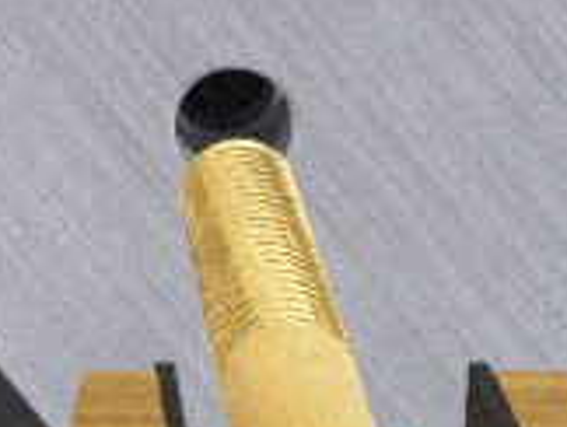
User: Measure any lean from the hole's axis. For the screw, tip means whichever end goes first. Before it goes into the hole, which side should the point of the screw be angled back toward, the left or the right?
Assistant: It should be angled back toward the right.

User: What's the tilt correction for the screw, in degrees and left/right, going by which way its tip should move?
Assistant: 3° right

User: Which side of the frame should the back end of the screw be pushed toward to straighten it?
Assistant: Left

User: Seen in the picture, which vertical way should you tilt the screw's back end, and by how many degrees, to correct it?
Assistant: Up, 9°

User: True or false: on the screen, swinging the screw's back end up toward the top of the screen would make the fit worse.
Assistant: False

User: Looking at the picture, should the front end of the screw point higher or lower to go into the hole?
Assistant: lower

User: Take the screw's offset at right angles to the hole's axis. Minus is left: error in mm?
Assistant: -1 mm

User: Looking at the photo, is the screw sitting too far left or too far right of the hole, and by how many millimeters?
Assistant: Too far left, 1 mm

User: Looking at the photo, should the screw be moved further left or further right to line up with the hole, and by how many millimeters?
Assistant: Further right, 1 mm
